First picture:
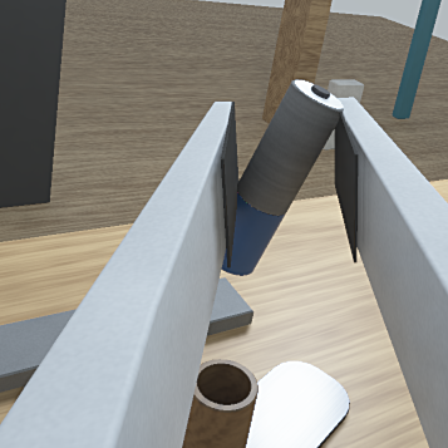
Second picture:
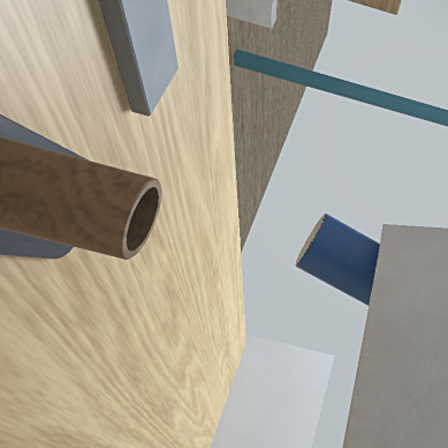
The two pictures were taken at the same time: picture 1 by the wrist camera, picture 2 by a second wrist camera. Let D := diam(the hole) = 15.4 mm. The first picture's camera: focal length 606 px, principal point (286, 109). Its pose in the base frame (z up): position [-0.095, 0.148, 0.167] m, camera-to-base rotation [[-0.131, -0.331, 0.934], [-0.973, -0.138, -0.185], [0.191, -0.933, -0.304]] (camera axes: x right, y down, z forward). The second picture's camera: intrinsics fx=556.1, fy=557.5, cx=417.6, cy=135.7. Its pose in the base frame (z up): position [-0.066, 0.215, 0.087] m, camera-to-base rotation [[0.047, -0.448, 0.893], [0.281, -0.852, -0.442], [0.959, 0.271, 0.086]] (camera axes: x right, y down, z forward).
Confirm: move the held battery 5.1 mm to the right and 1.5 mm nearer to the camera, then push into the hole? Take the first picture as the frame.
Not yet. Tilt the held battery's rear end 16.0° to the left, pivoting on its tip. Then make that move, and slide it straight in.
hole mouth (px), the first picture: (224, 383)
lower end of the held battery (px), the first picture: (229, 257)
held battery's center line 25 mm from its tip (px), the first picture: (272, 179)
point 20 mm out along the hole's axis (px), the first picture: (236, 323)
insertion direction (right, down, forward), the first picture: [-0.19, 0.93, 0.30]
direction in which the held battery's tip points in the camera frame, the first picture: [-0.45, 0.85, 0.28]
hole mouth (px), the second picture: (143, 218)
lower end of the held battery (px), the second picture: (309, 238)
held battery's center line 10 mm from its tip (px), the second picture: (345, 258)
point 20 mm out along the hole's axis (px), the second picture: (227, 240)
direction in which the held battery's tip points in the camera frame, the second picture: [-0.84, -0.51, -0.16]
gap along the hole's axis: 38.5 mm
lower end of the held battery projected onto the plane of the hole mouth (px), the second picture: (149, 196)
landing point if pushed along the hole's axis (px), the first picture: (206, 376)
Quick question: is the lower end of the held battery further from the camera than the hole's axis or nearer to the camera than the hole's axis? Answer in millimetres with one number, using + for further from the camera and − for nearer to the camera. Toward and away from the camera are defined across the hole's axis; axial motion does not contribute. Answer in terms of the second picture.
-1.3
